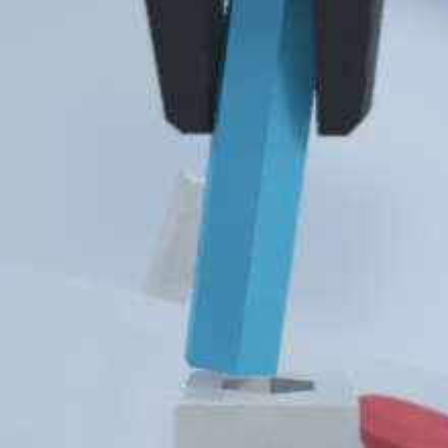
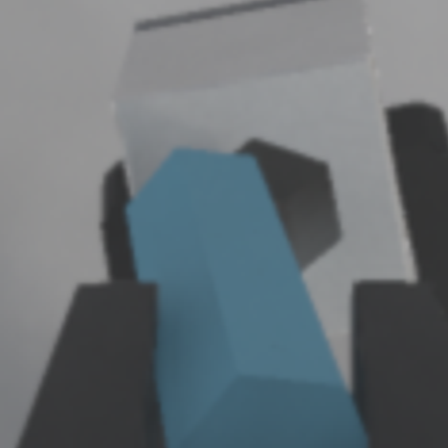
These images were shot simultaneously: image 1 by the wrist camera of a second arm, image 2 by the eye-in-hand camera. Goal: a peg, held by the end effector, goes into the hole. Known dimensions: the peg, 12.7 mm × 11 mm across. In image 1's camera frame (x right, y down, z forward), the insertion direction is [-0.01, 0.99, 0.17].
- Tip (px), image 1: [229, 366]
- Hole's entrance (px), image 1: [268, 385]
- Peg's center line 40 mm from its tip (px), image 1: [271, 37]
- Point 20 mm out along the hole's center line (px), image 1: [270, 222]
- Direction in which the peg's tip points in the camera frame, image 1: [-0.13, 0.98, 0.18]
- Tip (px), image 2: [204, 216]
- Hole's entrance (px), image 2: [267, 213]
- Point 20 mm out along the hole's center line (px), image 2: [264, 295]
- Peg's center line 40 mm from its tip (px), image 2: [256, 397]
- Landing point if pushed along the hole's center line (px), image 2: [205, 209]
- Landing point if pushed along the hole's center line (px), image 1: [229, 383]
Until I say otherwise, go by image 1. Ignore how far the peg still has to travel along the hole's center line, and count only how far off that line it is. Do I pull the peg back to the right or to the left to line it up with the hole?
right
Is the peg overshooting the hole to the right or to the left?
left
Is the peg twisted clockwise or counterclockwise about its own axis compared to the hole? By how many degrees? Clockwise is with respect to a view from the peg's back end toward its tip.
Counterclockwise, 10°
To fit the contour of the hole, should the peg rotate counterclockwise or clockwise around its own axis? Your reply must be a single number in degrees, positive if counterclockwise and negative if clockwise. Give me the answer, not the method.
-10
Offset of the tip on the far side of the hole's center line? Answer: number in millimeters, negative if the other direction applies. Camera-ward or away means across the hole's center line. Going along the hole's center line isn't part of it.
1.4
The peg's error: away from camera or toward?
Away from the camera.
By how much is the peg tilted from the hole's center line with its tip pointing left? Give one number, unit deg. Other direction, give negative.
7
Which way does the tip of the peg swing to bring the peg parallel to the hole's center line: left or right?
Right
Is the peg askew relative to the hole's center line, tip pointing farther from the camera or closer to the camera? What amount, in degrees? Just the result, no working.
Farther, 1°
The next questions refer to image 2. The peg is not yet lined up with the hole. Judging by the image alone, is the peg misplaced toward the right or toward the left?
Toward the left
